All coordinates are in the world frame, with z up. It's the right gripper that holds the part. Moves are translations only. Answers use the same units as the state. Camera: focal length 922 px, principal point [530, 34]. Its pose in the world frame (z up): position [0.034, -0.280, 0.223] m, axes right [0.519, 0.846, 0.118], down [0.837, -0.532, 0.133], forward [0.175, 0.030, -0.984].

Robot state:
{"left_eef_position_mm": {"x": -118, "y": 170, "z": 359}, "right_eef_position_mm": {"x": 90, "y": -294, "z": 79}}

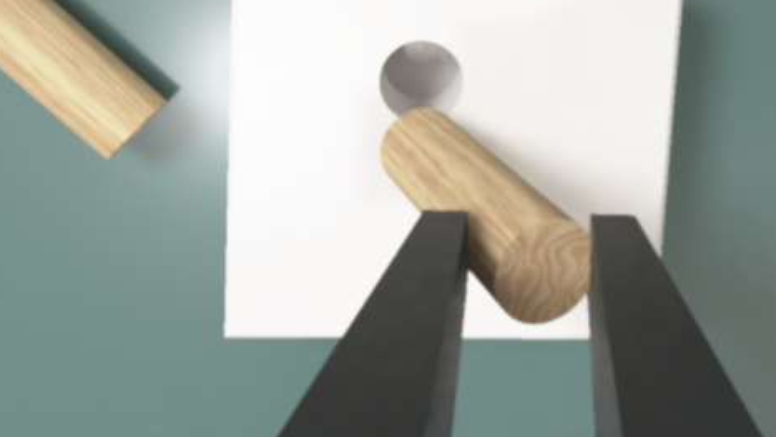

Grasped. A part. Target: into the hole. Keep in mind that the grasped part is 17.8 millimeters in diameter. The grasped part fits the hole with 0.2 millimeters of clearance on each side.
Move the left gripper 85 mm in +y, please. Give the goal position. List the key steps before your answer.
Now at {"x": -118, "y": 170, "z": 359}
Move by {"x": 0, "y": 85, "z": 0}
x: -118 + 0 = -118
y: 170 + 85 = 255
z: 359 + 0 = 359
So: {"x": -118, "y": 255, "z": 359}

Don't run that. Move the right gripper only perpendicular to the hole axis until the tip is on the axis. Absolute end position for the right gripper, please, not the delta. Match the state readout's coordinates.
{"x": 79, "y": -286, "z": 79}
